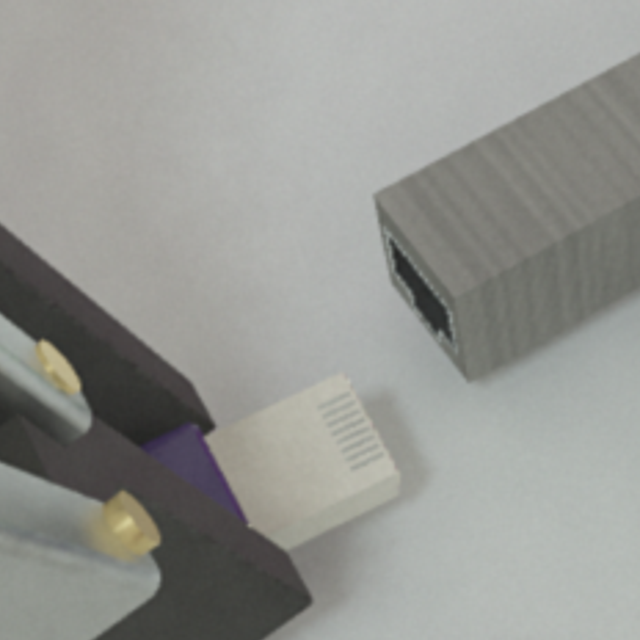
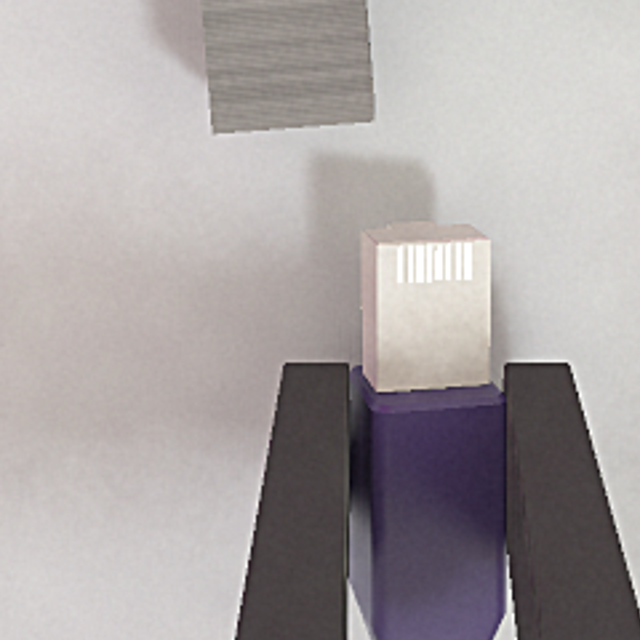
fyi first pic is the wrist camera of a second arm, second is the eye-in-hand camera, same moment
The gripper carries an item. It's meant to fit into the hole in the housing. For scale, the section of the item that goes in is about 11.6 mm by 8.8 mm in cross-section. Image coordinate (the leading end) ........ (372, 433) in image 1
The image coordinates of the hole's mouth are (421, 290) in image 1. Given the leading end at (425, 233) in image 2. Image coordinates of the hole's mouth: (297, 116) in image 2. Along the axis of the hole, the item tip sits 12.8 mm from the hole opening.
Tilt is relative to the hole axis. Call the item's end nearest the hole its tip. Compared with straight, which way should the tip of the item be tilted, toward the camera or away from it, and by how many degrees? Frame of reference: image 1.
Away from the camera, 2.6°
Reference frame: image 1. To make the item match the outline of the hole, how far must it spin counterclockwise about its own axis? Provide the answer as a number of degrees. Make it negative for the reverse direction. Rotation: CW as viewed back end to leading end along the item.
13.2
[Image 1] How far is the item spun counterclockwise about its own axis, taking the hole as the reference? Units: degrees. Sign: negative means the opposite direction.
-13.2
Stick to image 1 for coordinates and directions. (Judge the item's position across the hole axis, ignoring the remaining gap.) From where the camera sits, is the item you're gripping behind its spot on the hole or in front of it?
In front
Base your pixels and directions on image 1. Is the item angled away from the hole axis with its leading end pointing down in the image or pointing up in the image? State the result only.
down
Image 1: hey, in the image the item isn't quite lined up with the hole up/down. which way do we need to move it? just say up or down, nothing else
up
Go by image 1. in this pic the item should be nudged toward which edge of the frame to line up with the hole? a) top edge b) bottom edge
a
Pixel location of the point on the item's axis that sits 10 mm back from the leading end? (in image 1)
(279, 478)
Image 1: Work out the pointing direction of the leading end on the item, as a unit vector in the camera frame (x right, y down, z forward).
[0.87, -0.44, 0.24]
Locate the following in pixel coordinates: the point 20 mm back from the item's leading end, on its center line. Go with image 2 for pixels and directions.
(425, 429)
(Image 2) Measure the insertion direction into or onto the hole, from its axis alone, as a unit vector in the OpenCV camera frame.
[-0.08, -1.00, -0.03]
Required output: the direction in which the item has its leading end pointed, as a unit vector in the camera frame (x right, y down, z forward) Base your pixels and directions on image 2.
[0.00, -1.00, -0.04]
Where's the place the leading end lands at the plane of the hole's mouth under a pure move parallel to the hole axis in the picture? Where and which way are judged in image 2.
(415, 107)
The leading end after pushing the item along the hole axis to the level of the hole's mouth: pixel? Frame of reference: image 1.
(483, 370)
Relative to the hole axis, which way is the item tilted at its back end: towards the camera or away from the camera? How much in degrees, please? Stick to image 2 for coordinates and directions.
0.3 degrees away
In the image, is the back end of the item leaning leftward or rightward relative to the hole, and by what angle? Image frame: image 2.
Leftward, 4.5°
